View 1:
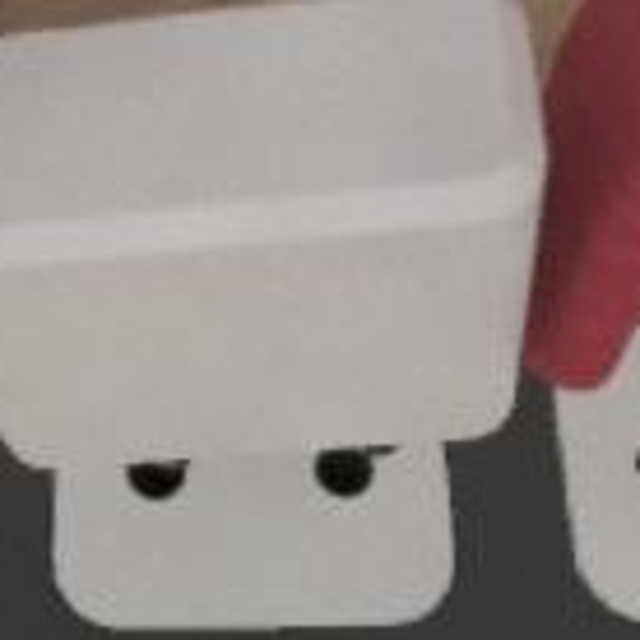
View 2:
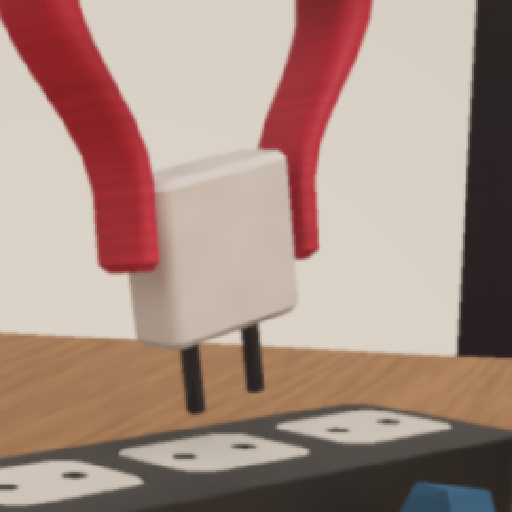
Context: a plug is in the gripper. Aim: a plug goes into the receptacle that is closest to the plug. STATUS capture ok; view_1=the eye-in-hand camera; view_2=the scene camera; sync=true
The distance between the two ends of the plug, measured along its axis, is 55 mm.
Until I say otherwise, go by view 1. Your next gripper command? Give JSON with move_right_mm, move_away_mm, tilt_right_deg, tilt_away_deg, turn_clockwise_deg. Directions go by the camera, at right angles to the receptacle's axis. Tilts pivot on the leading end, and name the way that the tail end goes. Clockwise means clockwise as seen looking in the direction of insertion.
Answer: {"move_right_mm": -1.9, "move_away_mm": 1.5, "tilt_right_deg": 9, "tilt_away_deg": 3, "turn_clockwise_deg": 0}
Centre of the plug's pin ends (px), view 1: (275, 444)
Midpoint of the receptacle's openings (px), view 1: (250, 470)
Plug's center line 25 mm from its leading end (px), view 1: (242, 330)
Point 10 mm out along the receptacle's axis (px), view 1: (255, 434)
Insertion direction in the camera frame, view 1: [0.01, 0.42, 0.91]
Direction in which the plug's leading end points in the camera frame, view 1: [0.18, 0.40, 0.90]
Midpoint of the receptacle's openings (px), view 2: (214, 451)
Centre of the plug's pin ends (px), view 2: (226, 401)
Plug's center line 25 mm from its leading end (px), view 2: (215, 296)
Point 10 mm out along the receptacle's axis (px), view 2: (215, 409)
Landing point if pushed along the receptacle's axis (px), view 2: (225, 451)
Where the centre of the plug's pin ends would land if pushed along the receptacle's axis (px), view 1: (266, 487)
